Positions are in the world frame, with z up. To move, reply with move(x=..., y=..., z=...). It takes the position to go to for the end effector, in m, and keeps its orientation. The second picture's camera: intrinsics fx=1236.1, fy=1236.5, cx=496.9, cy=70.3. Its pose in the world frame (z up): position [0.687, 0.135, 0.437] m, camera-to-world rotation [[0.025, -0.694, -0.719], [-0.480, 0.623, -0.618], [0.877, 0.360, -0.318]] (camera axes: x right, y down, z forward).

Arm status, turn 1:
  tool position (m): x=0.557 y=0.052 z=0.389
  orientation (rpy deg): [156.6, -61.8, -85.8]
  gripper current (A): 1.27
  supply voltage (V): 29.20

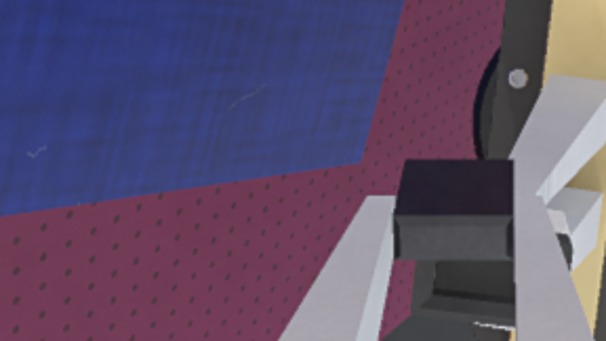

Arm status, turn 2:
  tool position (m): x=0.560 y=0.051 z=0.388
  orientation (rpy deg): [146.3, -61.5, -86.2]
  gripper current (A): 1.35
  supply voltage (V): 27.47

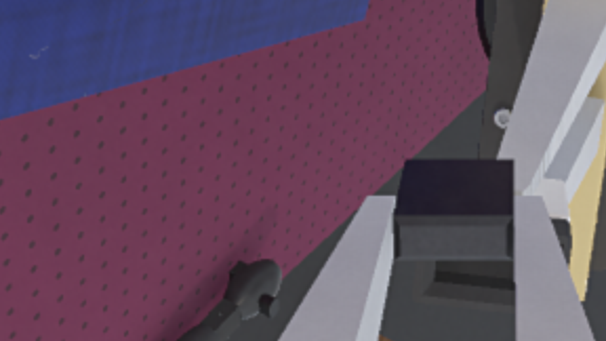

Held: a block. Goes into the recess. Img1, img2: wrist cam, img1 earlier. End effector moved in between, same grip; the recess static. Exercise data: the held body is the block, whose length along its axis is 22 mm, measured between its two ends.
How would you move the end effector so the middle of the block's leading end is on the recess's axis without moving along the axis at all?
move(x=0.547, y=0.056, z=0.396)
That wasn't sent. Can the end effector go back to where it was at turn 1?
move(x=0.557, y=0.052, z=0.389)
